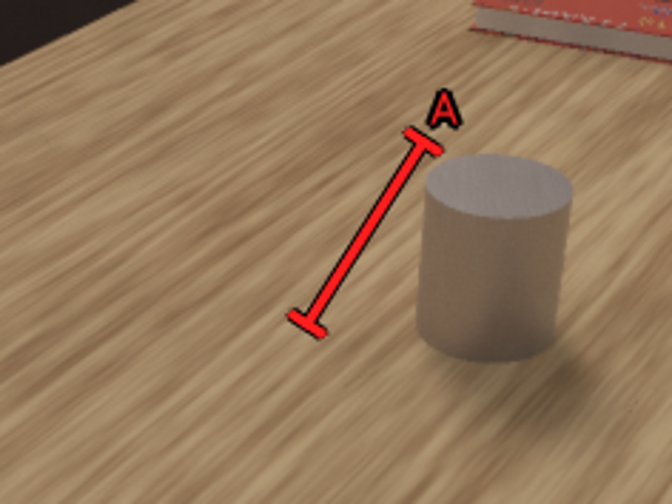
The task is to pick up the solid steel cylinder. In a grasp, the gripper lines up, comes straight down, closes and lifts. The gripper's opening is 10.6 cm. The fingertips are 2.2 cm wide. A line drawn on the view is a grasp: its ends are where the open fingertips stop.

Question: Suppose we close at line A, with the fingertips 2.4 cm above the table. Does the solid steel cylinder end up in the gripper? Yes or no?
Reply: No
